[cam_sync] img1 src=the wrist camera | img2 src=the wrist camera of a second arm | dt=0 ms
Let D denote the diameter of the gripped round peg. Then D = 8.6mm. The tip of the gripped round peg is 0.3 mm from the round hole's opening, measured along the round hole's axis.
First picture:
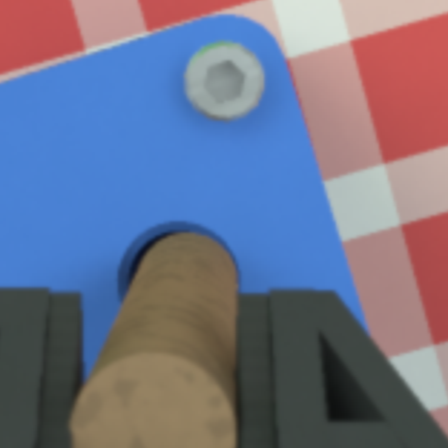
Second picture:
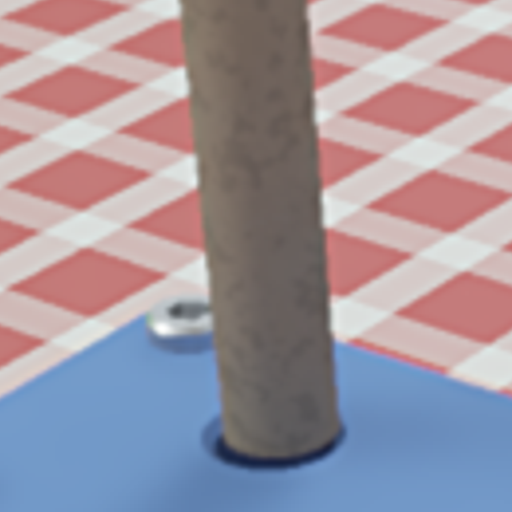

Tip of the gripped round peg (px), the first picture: (187, 282)
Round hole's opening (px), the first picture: (178, 282)
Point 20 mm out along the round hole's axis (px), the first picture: (178, 314)
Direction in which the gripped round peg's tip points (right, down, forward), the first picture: [0.03, -0.13, 0.99]
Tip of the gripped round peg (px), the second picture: (281, 427)
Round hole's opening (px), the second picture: (273, 434)
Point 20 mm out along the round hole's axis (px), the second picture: (259, 176)
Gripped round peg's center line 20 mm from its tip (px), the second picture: (258, 170)
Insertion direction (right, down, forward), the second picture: [0.04, 0.80, 0.60]
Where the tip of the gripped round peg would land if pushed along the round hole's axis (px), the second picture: (281, 430)
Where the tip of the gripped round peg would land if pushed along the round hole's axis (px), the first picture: (187, 282)
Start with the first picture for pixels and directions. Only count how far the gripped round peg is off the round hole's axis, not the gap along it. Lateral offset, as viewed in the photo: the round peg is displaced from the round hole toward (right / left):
Right
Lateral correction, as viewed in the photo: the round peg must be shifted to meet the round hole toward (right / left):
Left
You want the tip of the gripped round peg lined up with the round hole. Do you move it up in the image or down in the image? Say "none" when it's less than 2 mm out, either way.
none
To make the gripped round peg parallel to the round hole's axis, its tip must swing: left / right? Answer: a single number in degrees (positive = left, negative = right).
2
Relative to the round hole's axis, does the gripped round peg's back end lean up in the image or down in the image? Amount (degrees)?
1° up
